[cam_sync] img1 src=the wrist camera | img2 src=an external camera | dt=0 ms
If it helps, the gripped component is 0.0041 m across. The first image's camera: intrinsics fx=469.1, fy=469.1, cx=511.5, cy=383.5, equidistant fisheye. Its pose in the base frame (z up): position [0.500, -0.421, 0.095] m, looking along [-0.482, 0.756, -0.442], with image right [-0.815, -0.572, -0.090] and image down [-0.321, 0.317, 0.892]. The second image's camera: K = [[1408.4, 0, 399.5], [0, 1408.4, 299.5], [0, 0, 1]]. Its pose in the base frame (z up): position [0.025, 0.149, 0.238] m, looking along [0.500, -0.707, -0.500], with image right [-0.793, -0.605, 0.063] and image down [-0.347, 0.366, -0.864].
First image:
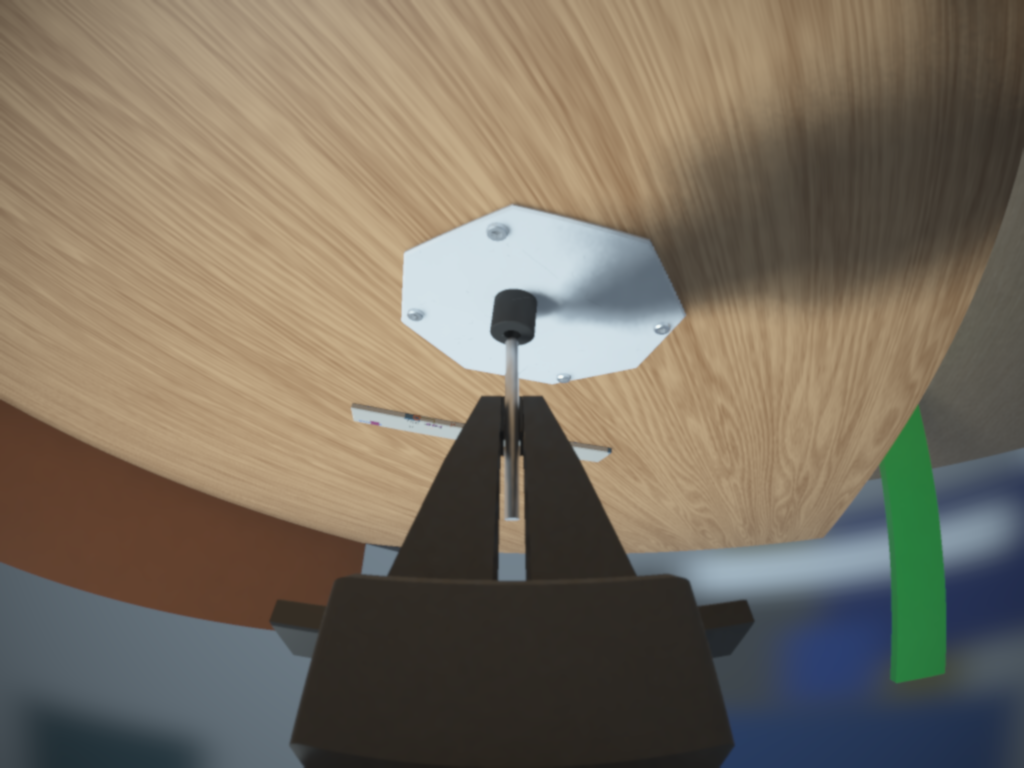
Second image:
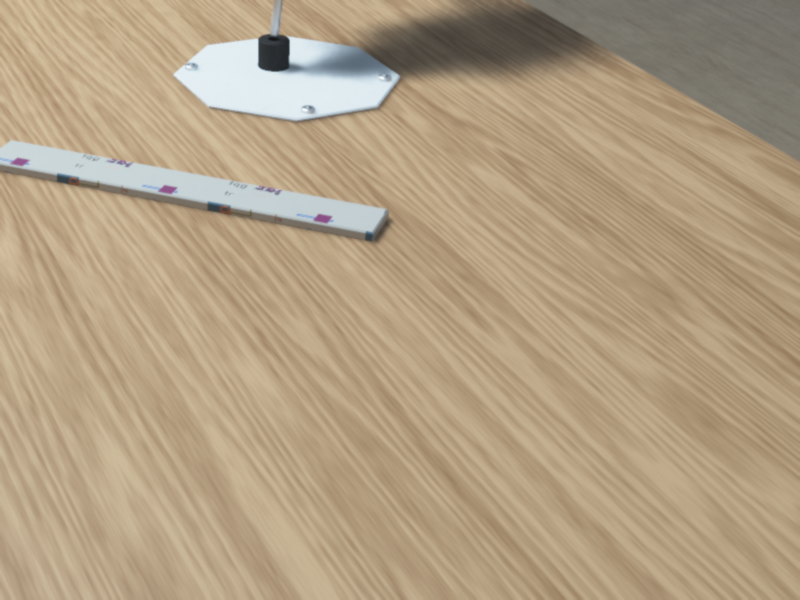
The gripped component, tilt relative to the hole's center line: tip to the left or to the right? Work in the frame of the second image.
Left
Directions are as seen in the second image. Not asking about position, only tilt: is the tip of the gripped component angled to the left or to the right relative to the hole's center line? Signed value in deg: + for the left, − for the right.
5
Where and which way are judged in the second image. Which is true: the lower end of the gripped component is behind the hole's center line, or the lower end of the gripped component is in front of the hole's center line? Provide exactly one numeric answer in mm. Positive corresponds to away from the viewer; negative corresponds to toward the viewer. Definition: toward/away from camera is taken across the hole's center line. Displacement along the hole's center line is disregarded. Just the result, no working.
-0.7
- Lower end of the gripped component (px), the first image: [511, 338]
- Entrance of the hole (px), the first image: [512, 334]
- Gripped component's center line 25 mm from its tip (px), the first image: [511, 410]
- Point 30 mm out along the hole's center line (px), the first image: [502, 422]
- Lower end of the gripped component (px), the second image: [274, 37]
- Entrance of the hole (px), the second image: [274, 38]
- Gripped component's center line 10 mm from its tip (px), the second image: [276, 16]
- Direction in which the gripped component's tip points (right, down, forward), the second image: [-0.15, 0.86, 0.49]
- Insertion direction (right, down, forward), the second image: [-0.06, 0.86, 0.50]
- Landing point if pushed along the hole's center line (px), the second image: [273, 39]
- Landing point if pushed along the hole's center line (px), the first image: [512, 335]
